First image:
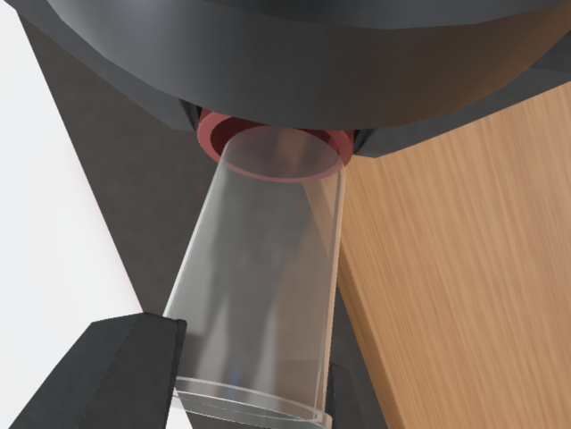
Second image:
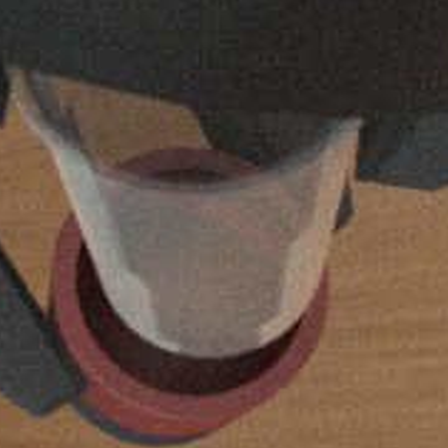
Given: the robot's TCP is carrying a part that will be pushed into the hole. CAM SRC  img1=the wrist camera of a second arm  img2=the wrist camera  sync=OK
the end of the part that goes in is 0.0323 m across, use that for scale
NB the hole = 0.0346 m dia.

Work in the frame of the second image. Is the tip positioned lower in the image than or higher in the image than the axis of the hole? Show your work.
Tip at (210, 249), hole at (193, 280)
Gap along the axis ≈ 6.5 mm
Pushed straight in, it lands at (203, 260)
Its miss has a component of 19.6 px up in the image
Scale that way ≈ 6.58 px/mm
Offset = 19.6 / 6.58 = 3.0 mm
So: Higher

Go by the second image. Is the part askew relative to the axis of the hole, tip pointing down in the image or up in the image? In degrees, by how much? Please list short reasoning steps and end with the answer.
Tip at (210, 249)
30 mm back along its center line: (204, 149)
If it were straight, that would be at (252, 182)
The difference has a component of 32.0 px up in the image
At about 8.21 px/mm, that's 32.0 / 8.21 = 3.9 mm
Its rear end leans asin(3.9 / 30) = 7° that way, so its tip points down in the image
So: Down, 7°

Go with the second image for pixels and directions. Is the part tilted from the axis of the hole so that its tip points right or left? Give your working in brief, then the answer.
Tip at (210, 249)
30 mm back along its center line: (204, 149)
If it were straight, that would be at (252, 182)
The difference has a component of 46.8 px left
At about 8.47 px/mm, that's 46.8 / 8.47 = 5.5 mm
Its rear end leans asin(5.5 / 30) = 11° that way, so its tip points right
So: Right
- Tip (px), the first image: (283, 171)
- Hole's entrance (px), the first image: (274, 150)
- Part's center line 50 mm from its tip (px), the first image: (238, 371)
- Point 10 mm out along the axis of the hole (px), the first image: (270, 184)
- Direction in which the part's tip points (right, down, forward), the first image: [0.17, -0.83, 0.53]
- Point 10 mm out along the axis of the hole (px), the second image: (203, 263)
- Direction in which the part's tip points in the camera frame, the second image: [0.03, 0.30, 0.95]
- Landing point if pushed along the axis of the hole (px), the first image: (285, 149)

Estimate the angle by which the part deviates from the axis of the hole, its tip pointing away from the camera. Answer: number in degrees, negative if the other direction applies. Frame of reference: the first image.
+12

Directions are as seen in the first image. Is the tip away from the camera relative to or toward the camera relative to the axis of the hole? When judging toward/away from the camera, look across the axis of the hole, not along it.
Toward

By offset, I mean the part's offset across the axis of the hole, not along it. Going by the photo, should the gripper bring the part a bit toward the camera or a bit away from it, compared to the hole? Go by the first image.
A bit away from the camera, 1.6 mm.
